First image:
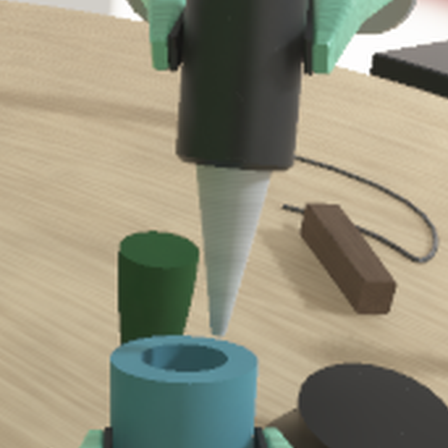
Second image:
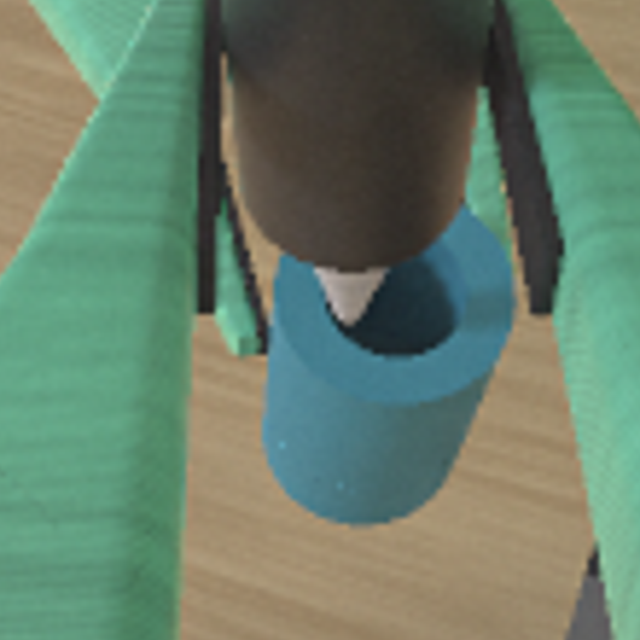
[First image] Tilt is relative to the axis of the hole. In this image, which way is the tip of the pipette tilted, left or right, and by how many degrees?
Left, 3.5 degrees
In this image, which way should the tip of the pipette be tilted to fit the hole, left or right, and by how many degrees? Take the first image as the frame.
Right, 3.5 degrees
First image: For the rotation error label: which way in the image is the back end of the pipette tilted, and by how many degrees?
Right, 3.5°
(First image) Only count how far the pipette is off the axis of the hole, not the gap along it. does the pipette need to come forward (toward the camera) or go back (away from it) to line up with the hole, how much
forward, 2.8 mm
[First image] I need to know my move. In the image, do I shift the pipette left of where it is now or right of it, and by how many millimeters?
Left of it, 5.0 mm
